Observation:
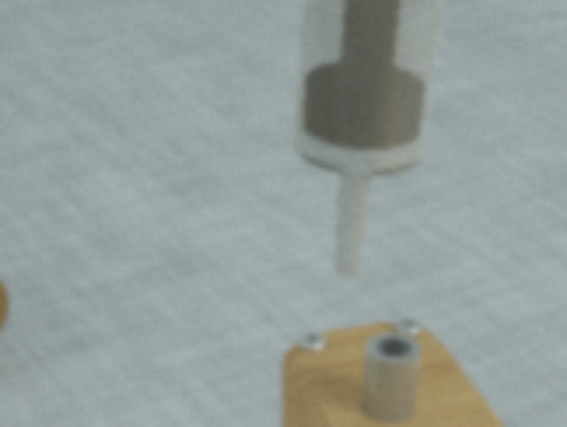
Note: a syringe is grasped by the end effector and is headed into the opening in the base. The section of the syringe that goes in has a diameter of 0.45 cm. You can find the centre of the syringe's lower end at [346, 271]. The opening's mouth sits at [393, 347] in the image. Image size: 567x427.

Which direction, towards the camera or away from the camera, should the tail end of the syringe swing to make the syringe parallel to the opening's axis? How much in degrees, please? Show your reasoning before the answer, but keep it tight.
If it were straight, the syringe would be seen about 60° from end-on
It's seen about 61° from end-on
Its tail end leans 61 - 60 = 1° away from the camera, so its tip points towards the camera
=> towards, 1 degree

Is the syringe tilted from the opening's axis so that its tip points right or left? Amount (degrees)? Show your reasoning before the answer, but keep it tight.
Tip at [346, 271]
30 mm back along its center line: [366, 68]
If it were straight, that would be at [357, 69]
The difference has a component of 8.4 px right
At about 7.7 px/mm, that's 8.4 / 7.7 = 1.1 mm
Its tail end leans asin(1.1 / 30) = 2° that way, so its tip points left
=> left, 2 degrees

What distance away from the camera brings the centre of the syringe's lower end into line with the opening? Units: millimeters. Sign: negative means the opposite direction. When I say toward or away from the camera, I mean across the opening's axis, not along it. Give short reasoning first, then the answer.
Tip at [346, 271], opening at [393, 347]
Gap along the axis ≈ 10.4 mm
Pushed straight in, it lands at [342, 332]
Its miss has a component of 11.9 px away from the camera
Scale that way ≈ 3.66 px/mm
Offset = 11.9 / 3.66 = 3.3 mm
=> -3.3

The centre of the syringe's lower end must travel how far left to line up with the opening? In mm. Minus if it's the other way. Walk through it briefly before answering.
Tip at [346, 271], opening at [393, 347]
Gap along the axis ≈ 10.4 mm
Pushed straight in, it lands at [342, 332]
Its miss has a component of 51.7 px left
Scale that way ≈ 6.74 px/mm
Offset = 51.7 / 6.74 = 7.7 mm
=> -7.7

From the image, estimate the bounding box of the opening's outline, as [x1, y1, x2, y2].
[375, 337, 411, 357]

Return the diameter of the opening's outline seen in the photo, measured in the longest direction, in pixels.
35 px

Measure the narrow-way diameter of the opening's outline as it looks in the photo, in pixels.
19 px

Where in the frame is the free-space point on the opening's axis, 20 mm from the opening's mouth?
[404, 225]

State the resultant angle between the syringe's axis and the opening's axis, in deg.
2 degrees
